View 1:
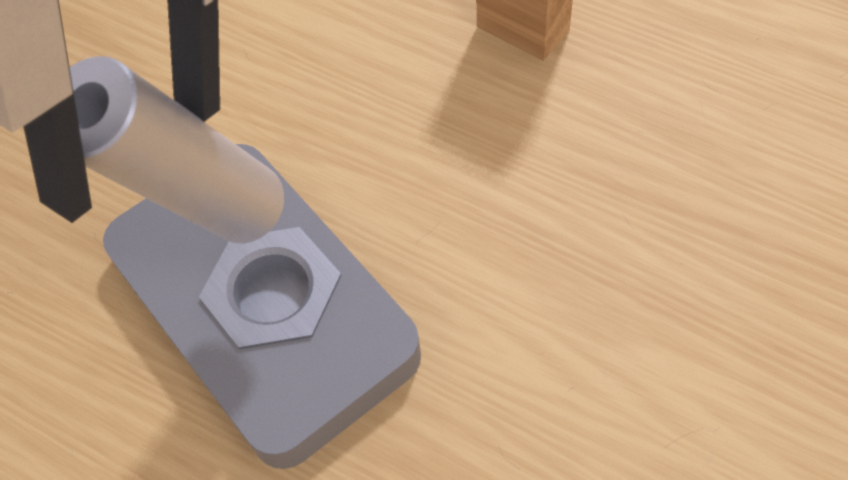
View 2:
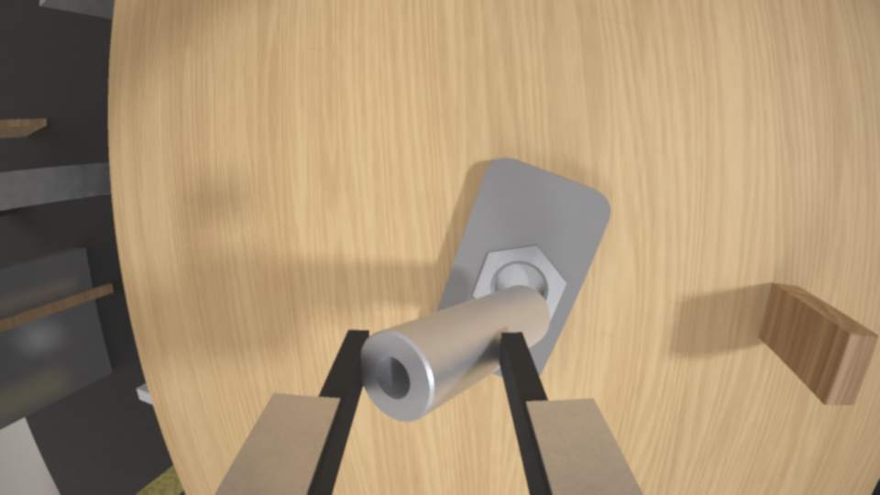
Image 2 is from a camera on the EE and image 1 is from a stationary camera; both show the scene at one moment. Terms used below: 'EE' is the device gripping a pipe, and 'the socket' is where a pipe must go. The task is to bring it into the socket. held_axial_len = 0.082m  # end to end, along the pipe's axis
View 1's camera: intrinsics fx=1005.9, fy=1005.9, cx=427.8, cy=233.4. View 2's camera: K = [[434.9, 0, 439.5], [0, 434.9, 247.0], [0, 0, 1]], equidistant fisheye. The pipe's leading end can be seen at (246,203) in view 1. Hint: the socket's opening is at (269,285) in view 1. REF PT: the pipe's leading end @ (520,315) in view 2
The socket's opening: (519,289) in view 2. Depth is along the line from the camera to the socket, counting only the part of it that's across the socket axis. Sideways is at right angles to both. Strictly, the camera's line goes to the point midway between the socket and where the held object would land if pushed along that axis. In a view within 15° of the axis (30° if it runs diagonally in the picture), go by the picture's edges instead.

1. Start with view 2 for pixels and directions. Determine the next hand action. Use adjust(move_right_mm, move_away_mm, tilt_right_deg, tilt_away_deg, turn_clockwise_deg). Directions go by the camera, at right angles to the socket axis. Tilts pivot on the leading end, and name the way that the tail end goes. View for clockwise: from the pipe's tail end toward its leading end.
adjust(-4.3, 3.2, 20, 1, 0)
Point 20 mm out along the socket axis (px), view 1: (258,257)
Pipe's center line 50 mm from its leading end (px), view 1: (160,150)
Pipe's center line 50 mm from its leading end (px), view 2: (457,347)
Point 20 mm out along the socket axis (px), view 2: (515,301)
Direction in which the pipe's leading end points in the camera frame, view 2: [0.57, -0.07, 0.82]
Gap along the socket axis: 46.4 mm
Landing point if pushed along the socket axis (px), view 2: (528,286)
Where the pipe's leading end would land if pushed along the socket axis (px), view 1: (273,271)
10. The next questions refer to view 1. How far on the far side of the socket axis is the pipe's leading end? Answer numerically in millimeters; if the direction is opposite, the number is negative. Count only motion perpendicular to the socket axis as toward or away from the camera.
4.5
